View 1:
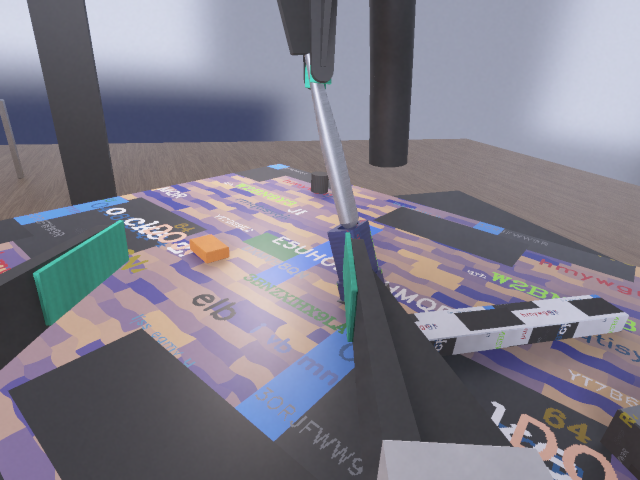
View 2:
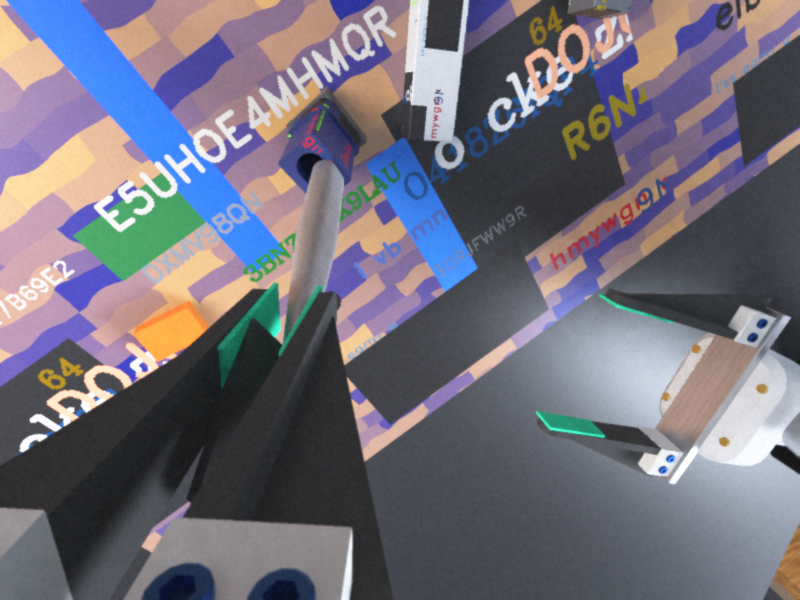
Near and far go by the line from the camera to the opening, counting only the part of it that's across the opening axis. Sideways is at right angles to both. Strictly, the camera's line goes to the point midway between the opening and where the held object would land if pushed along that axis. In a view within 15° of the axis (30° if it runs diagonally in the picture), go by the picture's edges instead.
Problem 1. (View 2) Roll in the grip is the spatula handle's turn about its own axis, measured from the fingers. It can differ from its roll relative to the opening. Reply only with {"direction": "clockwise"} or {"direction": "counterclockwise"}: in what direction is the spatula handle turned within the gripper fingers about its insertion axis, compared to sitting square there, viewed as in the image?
{"direction": "counterclockwise"}
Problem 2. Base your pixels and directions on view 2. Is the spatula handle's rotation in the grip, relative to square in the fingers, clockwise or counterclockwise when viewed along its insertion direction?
Counterclockwise
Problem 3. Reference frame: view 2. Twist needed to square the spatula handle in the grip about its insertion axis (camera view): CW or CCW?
CW
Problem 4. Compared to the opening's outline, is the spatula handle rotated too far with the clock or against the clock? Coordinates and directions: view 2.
with
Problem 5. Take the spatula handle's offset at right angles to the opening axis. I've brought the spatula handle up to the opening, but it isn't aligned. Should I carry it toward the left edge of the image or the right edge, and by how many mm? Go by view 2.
The left edge, 5.6 mm
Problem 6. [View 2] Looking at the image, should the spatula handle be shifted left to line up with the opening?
Yes
